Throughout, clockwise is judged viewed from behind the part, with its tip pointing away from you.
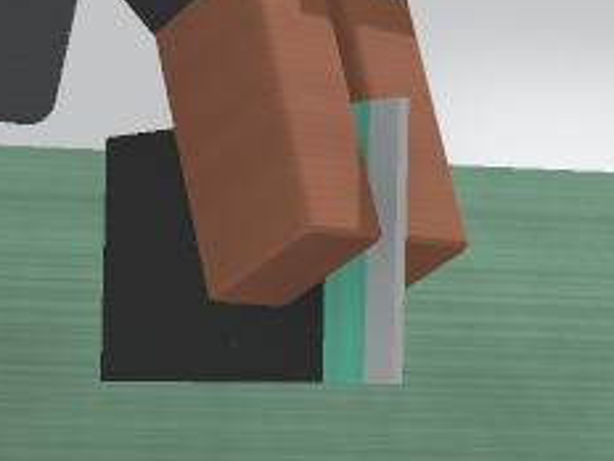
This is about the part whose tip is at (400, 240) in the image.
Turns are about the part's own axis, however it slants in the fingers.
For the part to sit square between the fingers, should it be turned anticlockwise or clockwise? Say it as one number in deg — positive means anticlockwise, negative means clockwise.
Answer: 0
